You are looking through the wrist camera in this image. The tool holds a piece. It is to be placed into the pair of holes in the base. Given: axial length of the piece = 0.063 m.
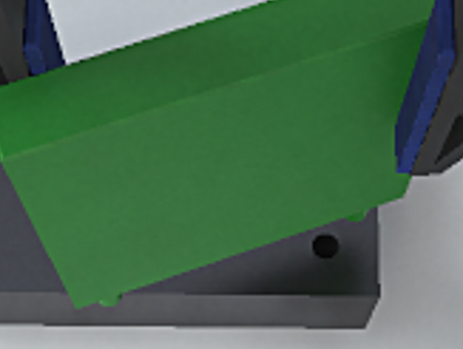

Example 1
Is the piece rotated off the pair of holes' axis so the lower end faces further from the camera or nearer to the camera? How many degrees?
0 degrees
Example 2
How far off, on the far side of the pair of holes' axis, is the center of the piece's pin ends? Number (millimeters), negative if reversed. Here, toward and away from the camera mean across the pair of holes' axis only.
-5.2
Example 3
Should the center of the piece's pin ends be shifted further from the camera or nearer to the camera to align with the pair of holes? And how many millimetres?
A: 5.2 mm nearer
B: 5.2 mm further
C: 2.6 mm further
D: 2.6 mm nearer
B
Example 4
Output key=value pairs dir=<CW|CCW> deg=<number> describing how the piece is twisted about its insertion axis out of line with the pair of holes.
dir=CCW deg=21
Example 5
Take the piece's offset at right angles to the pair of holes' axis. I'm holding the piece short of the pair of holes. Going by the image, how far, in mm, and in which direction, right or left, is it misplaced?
5.4 mm, right
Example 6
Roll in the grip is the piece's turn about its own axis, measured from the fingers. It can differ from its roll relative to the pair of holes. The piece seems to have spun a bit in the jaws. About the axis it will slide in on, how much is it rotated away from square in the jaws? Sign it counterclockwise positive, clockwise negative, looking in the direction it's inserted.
21°
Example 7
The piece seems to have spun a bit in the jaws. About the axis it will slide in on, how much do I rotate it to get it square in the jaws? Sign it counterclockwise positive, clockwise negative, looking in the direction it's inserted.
-21°
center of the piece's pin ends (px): [233, 252]
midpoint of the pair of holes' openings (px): [202, 244]
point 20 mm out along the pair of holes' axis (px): [198, 199]
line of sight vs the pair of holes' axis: 21 degrees
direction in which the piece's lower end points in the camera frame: [-0.02, 0.22, 0.97]
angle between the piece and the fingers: 0 degrees
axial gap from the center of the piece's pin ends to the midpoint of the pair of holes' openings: 8.9 mm
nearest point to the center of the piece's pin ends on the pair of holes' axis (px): [200, 225]
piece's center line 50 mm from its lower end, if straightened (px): [232, 108]
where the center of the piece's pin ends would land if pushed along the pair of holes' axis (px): [233, 270]
